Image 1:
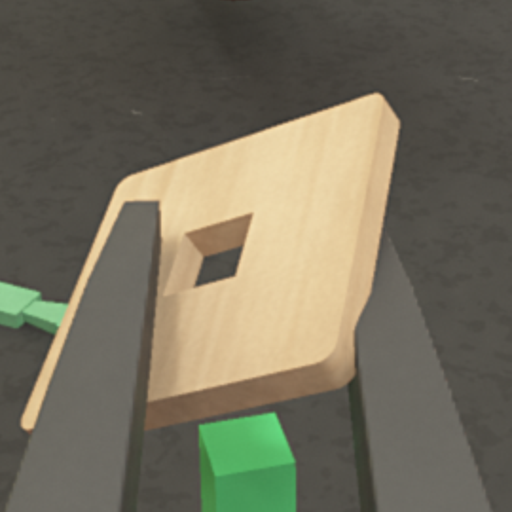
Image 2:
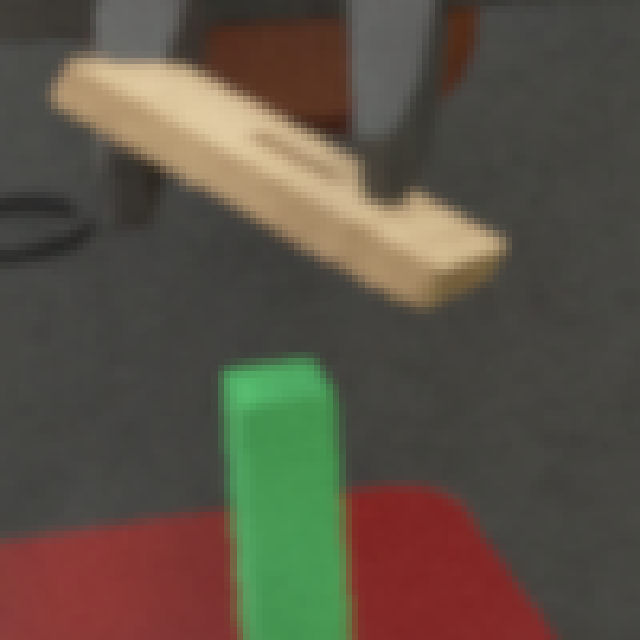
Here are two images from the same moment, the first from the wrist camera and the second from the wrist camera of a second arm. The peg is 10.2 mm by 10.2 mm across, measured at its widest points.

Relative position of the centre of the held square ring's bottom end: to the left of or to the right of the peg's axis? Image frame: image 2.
right

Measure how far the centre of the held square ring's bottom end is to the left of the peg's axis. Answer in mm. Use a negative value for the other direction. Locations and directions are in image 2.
-1.6

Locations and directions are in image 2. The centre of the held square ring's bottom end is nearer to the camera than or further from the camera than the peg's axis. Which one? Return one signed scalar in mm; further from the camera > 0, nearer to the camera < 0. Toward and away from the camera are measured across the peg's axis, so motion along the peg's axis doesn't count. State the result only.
-3.0

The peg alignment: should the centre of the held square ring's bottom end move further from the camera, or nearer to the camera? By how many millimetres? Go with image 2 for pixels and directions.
further, 3.0 mm

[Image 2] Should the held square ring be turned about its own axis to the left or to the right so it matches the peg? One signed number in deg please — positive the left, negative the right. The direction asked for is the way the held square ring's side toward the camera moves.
-30

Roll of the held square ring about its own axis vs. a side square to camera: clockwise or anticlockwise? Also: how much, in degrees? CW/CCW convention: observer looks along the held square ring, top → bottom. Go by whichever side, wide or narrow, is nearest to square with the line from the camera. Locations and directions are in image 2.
clockwise, 11 degrees

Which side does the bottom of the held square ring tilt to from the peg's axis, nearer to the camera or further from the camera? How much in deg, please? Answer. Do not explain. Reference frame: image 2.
nearer, 8 degrees

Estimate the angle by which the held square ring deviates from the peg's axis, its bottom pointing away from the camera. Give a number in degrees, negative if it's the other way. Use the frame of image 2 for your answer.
-8

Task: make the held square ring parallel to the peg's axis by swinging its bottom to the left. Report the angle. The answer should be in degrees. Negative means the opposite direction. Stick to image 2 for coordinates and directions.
-31

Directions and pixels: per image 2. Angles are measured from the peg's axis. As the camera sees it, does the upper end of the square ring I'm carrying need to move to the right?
No

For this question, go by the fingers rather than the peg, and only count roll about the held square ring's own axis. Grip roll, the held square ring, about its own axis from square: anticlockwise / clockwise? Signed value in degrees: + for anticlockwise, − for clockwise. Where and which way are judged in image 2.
-14
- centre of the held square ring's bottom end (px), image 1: (228, 278)
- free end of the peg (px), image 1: (245, 443)
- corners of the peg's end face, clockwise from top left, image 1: (198, 425), (274, 412), (295, 462), (215, 476)
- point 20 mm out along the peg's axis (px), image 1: (243, 308)
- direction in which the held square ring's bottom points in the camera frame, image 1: [0.52, 0.73, 0.44]
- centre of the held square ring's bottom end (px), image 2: (279, 195)
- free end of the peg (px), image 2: (277, 382)
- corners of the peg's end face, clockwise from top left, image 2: (222, 371), (311, 359), (333, 393), (241, 406)
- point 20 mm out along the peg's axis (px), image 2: (265, 208)
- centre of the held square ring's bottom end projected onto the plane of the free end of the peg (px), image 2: (293, 392)
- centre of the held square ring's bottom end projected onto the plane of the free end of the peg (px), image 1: (232, 428)

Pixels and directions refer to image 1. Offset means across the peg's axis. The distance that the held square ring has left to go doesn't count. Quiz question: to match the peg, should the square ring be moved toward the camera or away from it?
Toward it
